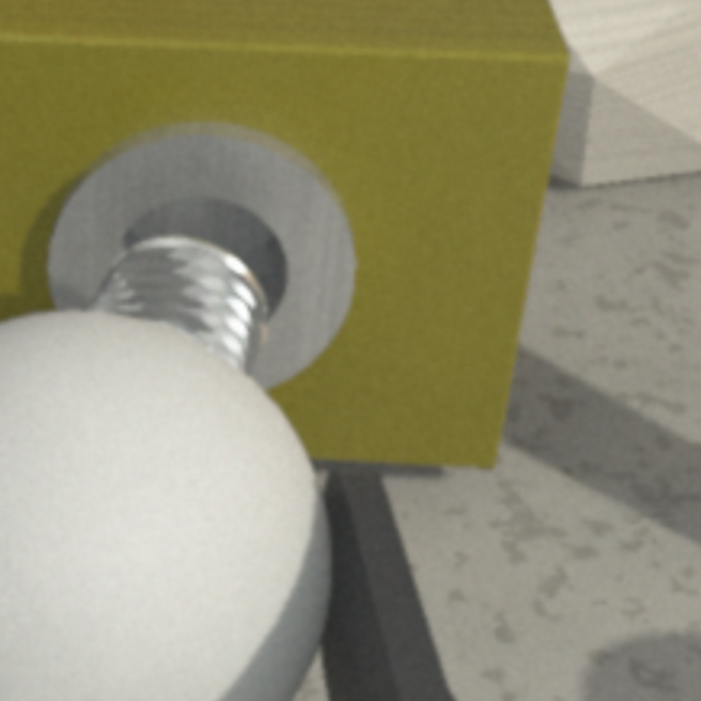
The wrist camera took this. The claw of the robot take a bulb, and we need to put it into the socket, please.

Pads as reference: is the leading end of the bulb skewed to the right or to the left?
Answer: right
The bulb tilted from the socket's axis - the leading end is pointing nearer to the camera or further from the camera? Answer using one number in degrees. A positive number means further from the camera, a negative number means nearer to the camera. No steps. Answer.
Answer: 0.0
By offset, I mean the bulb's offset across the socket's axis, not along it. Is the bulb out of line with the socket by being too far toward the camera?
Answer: Yes
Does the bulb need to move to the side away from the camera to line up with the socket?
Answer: Yes
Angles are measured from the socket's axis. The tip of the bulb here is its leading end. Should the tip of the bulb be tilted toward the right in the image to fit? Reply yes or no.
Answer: no
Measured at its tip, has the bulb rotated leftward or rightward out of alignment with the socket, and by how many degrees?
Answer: Rightward, 10.0°
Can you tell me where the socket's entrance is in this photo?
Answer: (200, 274)
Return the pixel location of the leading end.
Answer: (184, 310)
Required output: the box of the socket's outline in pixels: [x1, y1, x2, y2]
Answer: [113, 196, 288, 348]
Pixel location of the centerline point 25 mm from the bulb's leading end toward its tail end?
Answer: (122, 457)
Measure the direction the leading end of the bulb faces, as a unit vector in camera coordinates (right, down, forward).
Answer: [0.27, -0.55, 0.79]
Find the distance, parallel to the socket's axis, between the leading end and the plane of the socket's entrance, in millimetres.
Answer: 10.9 mm
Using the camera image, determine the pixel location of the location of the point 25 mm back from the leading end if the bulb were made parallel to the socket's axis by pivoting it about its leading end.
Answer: (173, 463)
